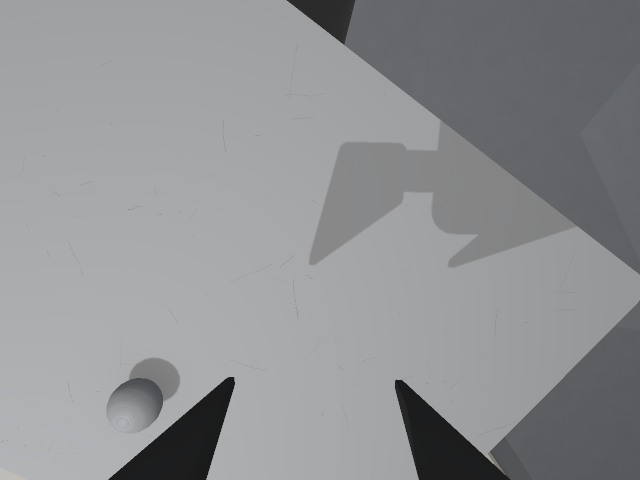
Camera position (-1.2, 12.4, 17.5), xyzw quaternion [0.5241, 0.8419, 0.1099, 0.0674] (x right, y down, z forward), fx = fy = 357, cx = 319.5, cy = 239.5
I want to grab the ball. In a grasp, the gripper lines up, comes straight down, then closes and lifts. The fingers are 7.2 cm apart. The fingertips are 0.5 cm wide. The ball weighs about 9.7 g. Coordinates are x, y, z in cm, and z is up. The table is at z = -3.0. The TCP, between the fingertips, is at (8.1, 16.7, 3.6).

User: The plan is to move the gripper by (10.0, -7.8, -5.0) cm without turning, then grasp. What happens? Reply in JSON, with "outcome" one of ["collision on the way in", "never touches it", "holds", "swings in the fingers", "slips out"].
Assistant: {"outcome": "holds"}

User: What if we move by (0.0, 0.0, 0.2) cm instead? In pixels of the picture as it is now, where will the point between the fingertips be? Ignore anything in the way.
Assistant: (314, 384)
